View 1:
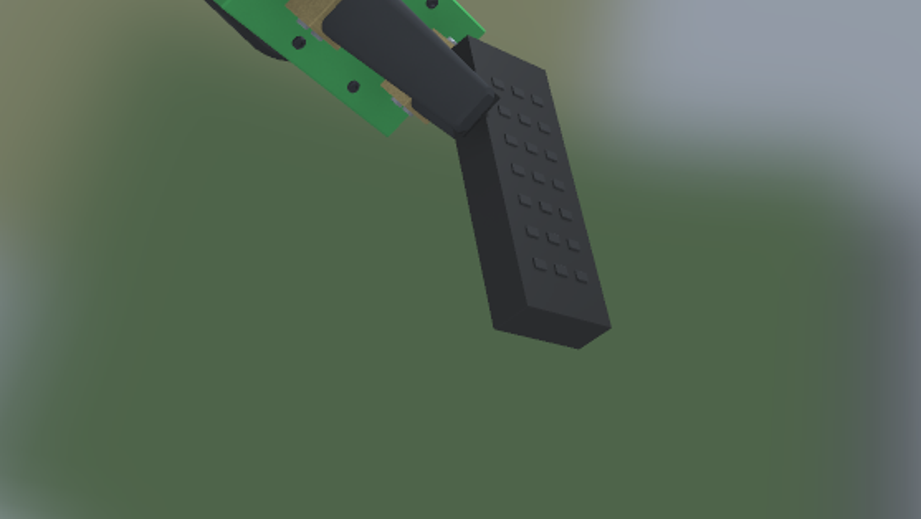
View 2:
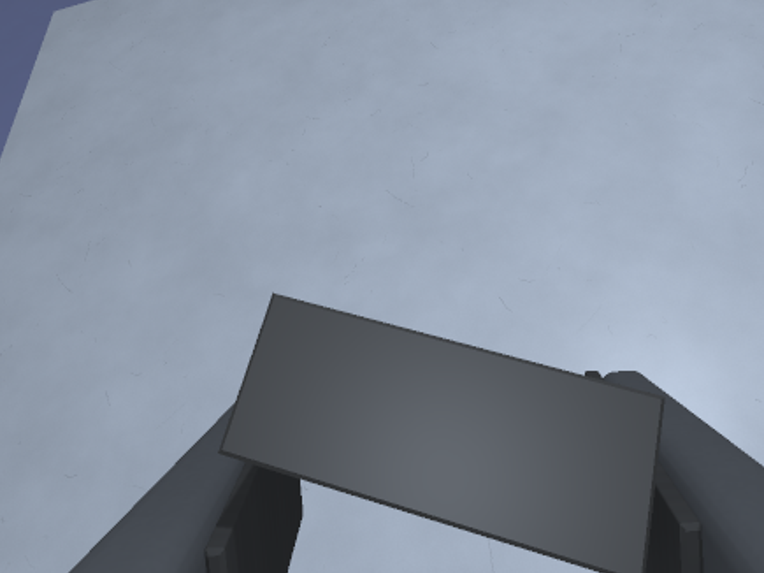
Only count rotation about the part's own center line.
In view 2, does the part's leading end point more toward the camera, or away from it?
away

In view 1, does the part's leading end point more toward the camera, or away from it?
toward

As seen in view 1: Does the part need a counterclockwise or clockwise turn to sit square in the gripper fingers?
clockwise

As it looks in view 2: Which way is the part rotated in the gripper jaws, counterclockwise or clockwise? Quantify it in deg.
clockwise, 18°

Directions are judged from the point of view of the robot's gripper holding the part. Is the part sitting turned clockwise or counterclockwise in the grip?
clockwise
